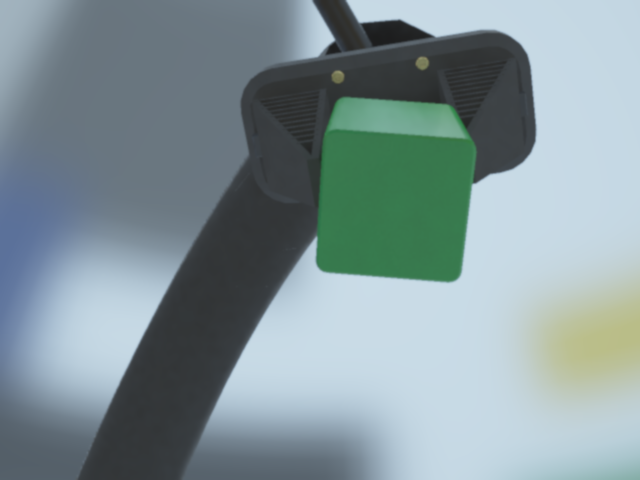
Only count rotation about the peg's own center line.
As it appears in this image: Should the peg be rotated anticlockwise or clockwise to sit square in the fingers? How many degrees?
13° anticlockwise
